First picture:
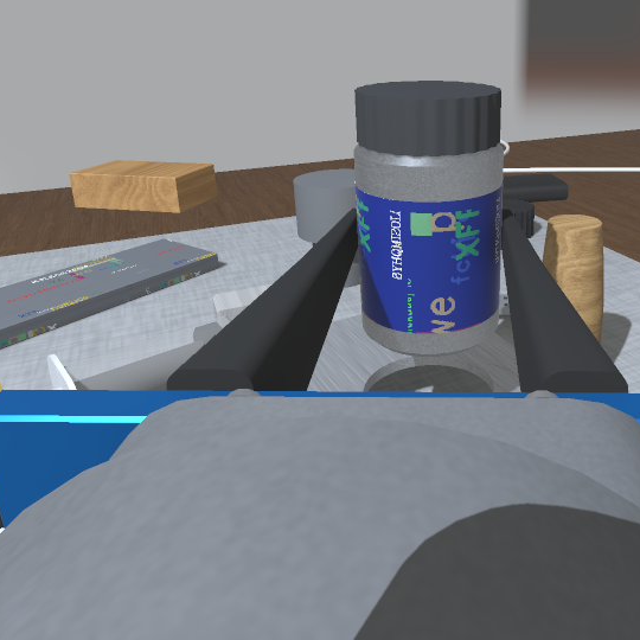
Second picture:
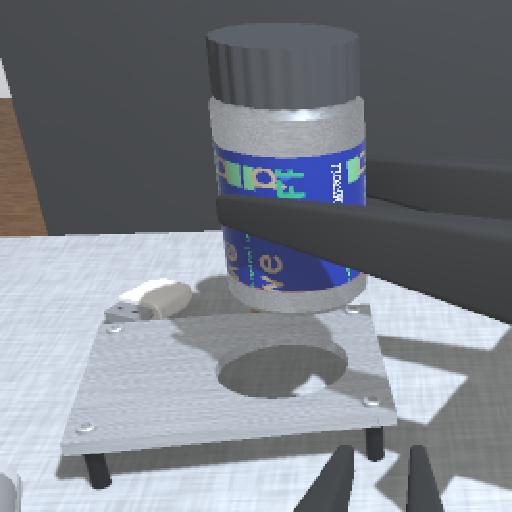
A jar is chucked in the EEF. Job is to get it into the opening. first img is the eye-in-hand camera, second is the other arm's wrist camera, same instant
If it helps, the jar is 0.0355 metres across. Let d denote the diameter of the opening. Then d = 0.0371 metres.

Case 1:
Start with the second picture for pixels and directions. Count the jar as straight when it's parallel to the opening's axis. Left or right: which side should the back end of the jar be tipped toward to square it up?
Left
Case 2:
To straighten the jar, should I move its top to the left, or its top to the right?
Top to the left
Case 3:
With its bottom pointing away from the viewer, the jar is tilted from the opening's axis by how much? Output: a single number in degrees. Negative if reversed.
0
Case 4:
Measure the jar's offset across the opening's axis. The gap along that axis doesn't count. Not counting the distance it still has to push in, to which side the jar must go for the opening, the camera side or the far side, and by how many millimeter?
To the far side, 3 mm.
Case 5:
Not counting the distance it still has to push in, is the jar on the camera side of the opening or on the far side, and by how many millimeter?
On the camera side, 3 mm.
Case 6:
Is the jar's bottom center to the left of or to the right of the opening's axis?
right
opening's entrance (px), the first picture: (429, 387)
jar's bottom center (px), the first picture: (430, 324)
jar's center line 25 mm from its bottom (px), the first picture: (429, 235)
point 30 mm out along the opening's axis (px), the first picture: (426, 289)
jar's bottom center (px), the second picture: (298, 289)
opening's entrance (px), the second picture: (282, 364)
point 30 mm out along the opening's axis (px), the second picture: (270, 262)
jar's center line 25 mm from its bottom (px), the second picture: (293, 195)
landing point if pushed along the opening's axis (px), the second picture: (306, 367)
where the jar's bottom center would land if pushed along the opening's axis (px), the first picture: (432, 401)
